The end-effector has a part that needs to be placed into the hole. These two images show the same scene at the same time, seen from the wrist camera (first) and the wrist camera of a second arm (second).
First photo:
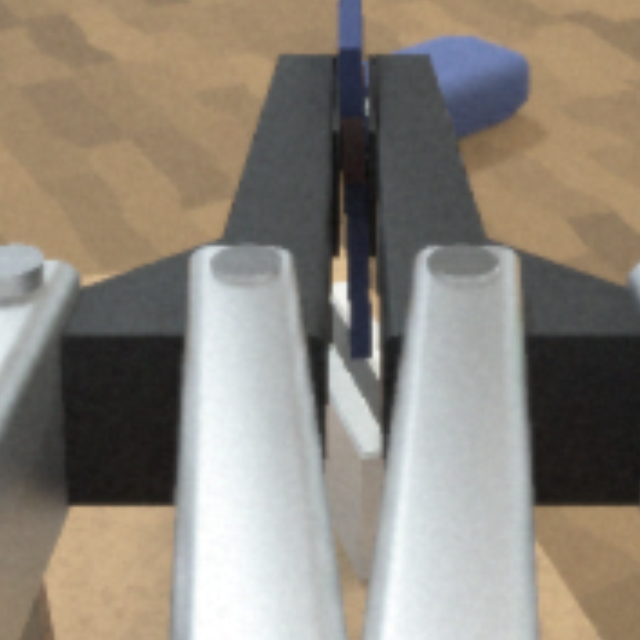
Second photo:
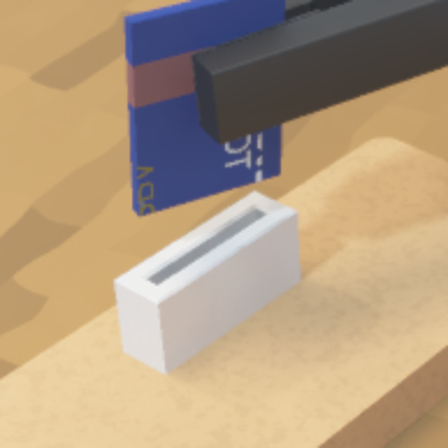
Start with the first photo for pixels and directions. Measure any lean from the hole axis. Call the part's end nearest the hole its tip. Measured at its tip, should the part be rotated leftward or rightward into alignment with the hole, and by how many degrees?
Leftward, 3°
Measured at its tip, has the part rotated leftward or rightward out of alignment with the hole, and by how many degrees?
Rightward, 3°
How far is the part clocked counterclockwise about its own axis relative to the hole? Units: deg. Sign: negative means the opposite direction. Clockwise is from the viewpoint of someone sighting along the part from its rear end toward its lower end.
-18
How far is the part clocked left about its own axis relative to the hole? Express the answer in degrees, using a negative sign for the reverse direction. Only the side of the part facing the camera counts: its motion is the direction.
18
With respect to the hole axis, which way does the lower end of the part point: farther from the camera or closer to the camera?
farther
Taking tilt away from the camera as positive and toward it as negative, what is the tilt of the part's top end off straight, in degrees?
-3°
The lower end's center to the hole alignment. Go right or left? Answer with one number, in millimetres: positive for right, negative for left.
-0.4
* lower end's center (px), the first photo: (361, 289)
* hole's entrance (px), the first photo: (355, 358)
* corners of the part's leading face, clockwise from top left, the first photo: (351, 229), (370, 228), (372, 360), (350, 360)
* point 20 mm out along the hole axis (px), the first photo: (359, 183)
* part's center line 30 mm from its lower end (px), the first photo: (350, 17)
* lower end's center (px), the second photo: (208, 193)
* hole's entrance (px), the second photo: (208, 243)
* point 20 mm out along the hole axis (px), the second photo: (198, 129)
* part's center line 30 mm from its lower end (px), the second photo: (206, 13)
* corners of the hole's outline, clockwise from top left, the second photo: (145, 276), (255, 205), (268, 211), (157, 283)
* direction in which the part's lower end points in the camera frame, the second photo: [-0.06, 0.74, 0.67]
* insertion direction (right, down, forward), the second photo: [0.01, 0.75, 0.66]
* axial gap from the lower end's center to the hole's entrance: 8.5 mm
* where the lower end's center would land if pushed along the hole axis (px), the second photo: (212, 240)
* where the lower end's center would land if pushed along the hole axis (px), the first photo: (359, 363)
